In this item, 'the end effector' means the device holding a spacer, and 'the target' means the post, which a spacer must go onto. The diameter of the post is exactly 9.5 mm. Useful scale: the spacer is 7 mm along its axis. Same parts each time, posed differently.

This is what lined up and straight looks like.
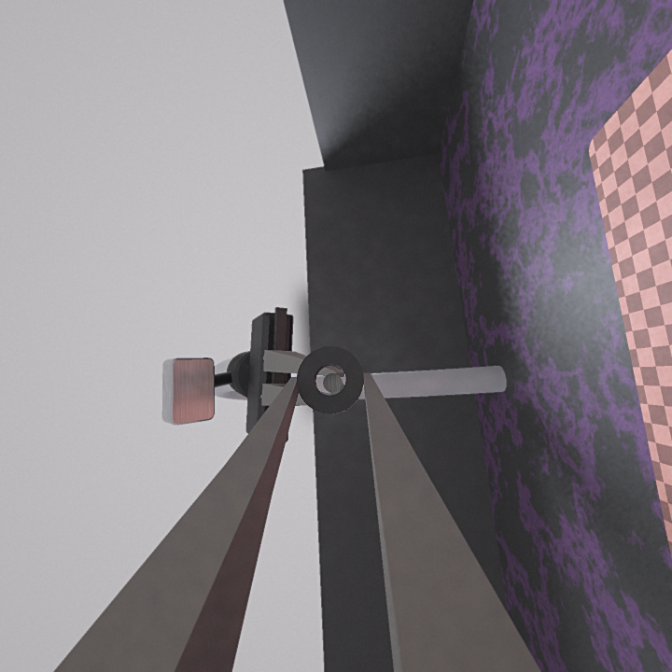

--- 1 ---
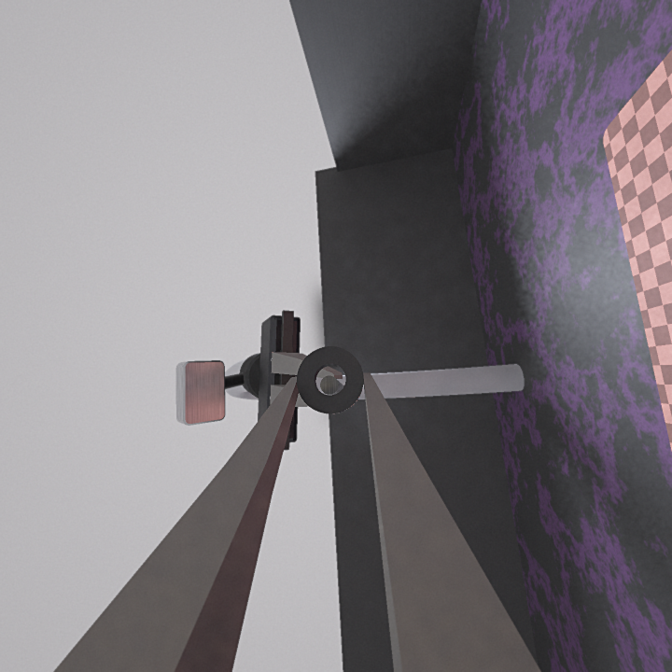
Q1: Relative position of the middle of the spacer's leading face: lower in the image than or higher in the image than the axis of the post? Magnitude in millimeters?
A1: 1 mm higher
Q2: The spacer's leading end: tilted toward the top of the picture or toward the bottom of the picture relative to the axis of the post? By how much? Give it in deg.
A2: 0 degrees
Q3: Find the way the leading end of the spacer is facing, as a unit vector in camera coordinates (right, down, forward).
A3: [0.07, 0.25, 0.97]
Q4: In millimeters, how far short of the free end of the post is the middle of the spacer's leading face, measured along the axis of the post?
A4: Can't tell exactly from nearly end-on: roughly 8 to 25 mm. A look from the side would help.

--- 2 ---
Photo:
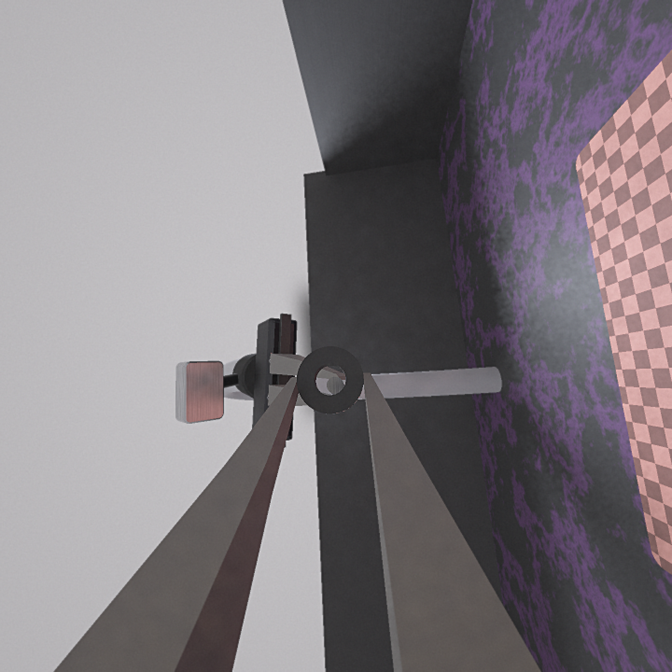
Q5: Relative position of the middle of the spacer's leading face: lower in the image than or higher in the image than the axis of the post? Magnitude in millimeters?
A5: 1 mm lower
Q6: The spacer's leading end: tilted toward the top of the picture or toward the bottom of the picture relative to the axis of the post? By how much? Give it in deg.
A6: 0 degrees
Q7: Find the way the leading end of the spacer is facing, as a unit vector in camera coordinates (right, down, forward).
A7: [0.07, 0.25, 0.97]
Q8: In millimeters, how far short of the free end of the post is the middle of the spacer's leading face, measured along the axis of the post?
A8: Can't tell exactly from nearly end-on: roughly 23 to 41 mm. A look from the side would help.

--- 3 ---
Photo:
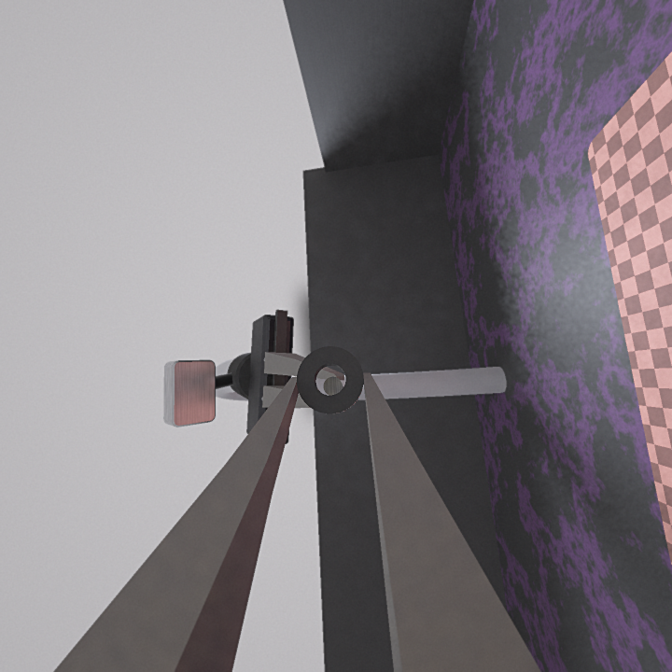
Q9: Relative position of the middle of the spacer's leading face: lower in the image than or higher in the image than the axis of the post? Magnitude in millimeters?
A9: 2 mm higher
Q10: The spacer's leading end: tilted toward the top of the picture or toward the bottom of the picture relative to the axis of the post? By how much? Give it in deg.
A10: 0 degrees
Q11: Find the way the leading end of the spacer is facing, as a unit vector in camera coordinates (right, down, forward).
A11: [0.07, 0.25, 0.97]
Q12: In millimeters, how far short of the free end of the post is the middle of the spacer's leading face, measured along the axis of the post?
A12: Can't tell exactly from nearly end-on: roughly 6 to 23 mm. A look from the side would help.

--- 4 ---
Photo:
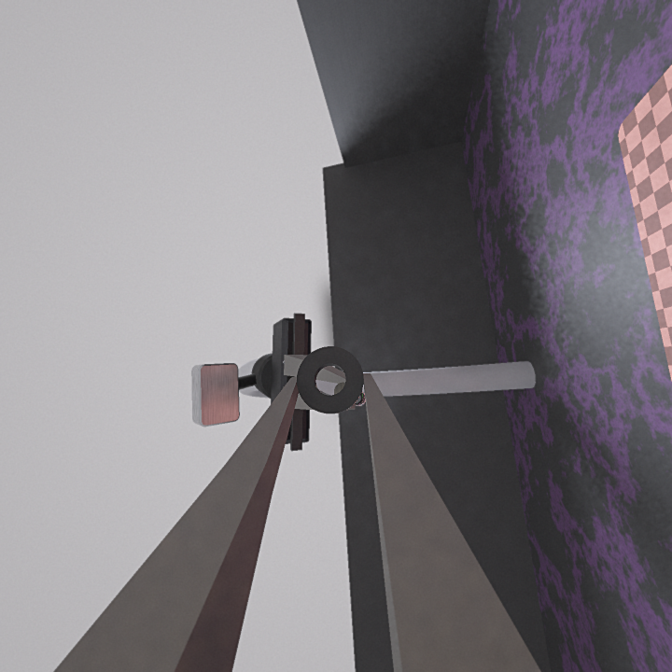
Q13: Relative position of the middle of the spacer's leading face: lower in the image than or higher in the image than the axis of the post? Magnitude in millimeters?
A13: 4 mm higher
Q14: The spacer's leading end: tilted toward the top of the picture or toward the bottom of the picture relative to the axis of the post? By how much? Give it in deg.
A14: 1 degree down
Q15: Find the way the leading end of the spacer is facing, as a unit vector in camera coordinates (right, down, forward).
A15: [0.07, 0.25, 0.97]
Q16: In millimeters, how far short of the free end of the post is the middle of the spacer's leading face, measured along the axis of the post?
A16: Can't tell exactly from nearly end-on: roughly 13 to 31 mm. A look from the side would help.
